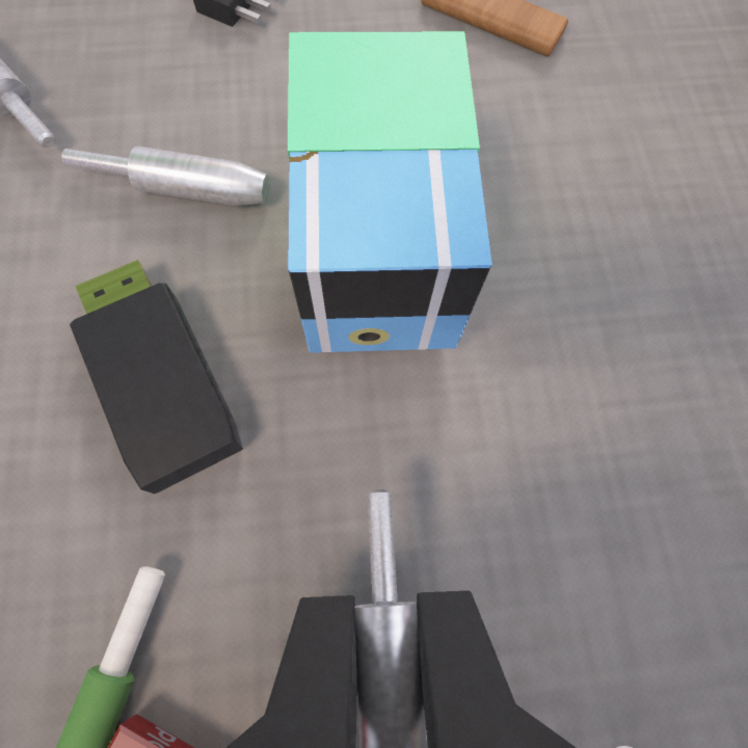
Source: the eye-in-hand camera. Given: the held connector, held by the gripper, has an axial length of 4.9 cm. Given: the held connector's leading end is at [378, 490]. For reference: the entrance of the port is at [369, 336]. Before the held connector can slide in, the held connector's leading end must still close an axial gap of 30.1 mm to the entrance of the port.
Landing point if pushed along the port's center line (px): [371, 328]
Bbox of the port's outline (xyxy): [357, 332, 380, 341]
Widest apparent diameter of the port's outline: 23 px
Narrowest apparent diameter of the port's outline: 9 px
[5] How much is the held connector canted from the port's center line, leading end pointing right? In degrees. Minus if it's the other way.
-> -1
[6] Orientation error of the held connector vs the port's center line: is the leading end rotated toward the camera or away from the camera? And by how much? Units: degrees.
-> 0 degrees
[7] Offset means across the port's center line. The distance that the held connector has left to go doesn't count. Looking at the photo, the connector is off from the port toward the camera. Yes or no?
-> Yes
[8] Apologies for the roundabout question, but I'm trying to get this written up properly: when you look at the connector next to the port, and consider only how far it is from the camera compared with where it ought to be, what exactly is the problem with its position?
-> It's too close to the camera
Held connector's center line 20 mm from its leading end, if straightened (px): [384, 618]
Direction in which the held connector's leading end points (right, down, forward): [-0.06, -0.94, 0.33]
